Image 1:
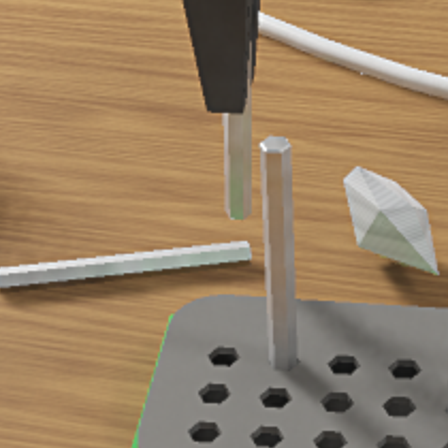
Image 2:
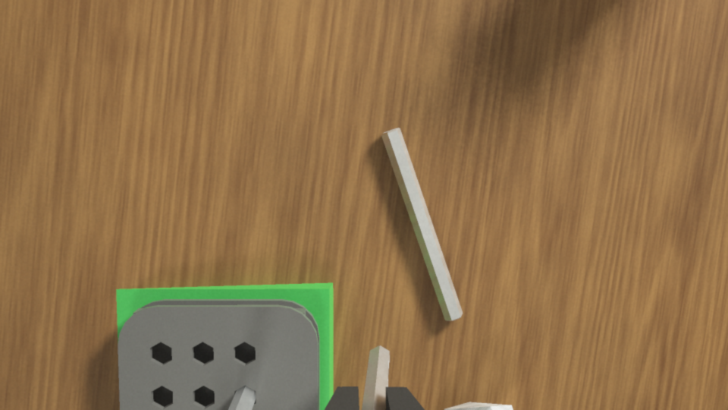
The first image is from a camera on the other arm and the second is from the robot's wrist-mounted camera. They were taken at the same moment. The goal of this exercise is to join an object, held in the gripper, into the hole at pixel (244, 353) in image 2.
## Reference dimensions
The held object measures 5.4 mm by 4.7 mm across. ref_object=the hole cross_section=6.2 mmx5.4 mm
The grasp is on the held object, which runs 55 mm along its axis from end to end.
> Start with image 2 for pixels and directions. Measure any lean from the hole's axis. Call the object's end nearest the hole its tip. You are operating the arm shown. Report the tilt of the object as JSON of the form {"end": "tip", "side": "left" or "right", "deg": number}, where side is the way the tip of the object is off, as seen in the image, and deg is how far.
{"end": "tip", "side": "right", "deg": 4}
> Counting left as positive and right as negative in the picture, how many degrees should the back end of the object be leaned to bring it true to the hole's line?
-4°
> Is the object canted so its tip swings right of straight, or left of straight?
Right
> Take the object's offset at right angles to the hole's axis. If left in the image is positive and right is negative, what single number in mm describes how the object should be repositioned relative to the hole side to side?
+32.7 mm
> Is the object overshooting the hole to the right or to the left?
right
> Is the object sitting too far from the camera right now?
No
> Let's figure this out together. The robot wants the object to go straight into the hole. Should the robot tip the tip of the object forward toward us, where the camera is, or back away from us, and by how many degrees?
Back away from us, 3 degrees.
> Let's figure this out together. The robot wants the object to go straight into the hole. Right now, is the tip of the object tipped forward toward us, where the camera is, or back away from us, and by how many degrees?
Forward toward us, 3 degrees.
